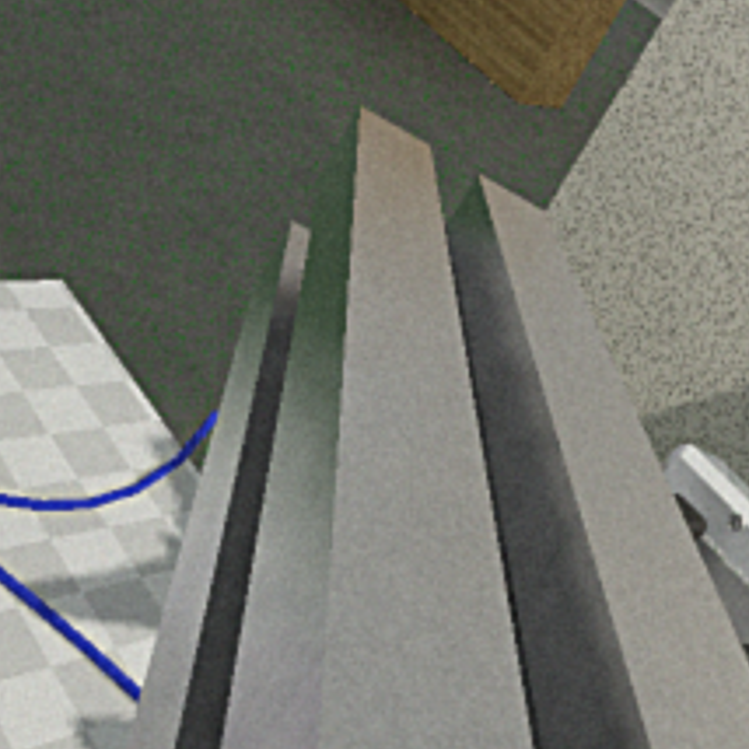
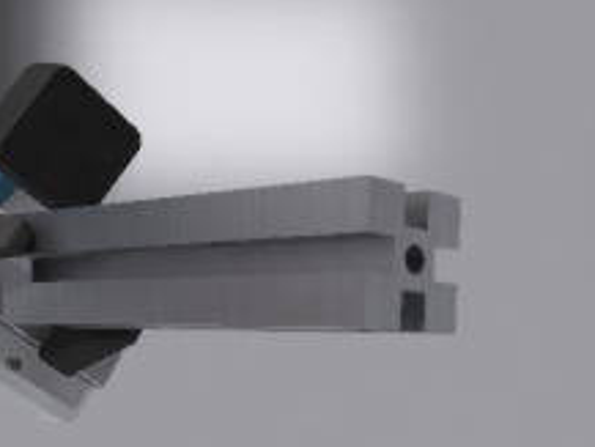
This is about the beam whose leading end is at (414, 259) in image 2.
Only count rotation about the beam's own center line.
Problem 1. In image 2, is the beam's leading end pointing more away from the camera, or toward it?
toward
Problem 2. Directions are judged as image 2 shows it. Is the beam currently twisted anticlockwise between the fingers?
yes
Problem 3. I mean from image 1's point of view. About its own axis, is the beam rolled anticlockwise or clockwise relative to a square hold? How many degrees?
31° clockwise
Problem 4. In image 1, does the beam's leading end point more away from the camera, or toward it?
away
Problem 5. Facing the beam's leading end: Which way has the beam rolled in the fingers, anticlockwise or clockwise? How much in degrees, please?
31° anticlockwise
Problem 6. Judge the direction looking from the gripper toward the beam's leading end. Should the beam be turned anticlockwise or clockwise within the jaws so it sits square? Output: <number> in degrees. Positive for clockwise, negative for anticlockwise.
-31
